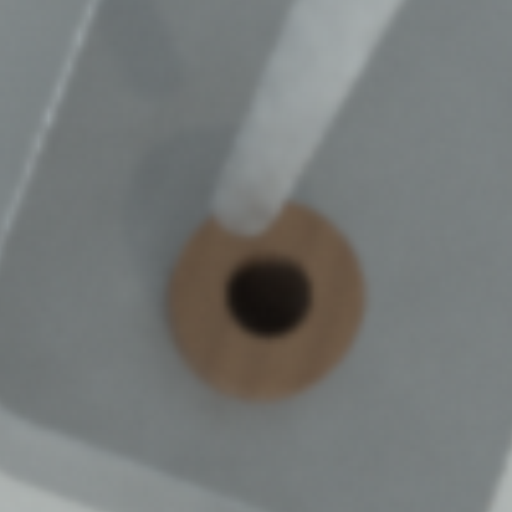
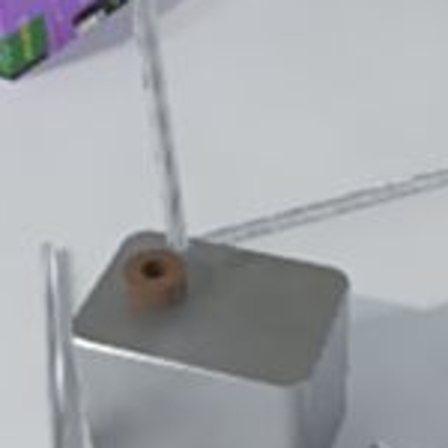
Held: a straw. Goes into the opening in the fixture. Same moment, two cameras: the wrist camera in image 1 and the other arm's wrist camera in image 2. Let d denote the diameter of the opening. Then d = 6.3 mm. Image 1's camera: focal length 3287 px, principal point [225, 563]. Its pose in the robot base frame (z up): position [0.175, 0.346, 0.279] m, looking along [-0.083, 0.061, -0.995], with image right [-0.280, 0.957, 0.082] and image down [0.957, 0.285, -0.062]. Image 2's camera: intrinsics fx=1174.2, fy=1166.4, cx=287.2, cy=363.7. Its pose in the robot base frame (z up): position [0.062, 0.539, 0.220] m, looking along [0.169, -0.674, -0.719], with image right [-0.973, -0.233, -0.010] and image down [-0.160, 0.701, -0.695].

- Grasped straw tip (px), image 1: [245, 203]
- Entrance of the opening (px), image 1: [268, 294]
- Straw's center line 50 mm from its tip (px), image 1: [307, 79]
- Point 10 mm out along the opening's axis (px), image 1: [283, 273]
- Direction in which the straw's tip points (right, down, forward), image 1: [-0.06, 0.02, 1.00]
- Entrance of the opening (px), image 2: [154, 269]
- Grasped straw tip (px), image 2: [178, 245]
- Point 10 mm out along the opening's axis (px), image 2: [150, 234]
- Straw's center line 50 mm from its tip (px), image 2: [148, 39]
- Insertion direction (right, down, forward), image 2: [0.01, 0.70, 0.72]
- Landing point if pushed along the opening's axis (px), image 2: [180, 261]
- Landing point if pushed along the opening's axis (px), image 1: [239, 215]
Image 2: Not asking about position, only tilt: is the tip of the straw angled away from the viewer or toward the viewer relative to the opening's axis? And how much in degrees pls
Toward, 1°
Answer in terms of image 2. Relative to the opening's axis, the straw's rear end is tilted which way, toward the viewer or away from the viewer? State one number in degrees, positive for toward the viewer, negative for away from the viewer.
-1
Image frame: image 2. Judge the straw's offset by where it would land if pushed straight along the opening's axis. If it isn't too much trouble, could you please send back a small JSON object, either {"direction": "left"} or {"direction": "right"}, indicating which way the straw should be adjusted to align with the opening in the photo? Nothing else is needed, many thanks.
{"direction": "left"}
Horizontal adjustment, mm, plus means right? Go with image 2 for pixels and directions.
-5.8 mm
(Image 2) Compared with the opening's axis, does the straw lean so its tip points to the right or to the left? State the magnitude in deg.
Right, 2°
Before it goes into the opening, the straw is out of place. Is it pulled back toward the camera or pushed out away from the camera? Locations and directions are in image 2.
Pushed out
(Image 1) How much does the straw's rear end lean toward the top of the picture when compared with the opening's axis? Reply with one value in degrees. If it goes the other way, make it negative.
-2
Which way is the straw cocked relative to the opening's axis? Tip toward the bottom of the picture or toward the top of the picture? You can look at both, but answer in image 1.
Up
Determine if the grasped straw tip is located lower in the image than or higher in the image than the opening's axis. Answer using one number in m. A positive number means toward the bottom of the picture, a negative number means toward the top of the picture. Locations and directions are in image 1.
-0.0057
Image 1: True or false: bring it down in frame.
True
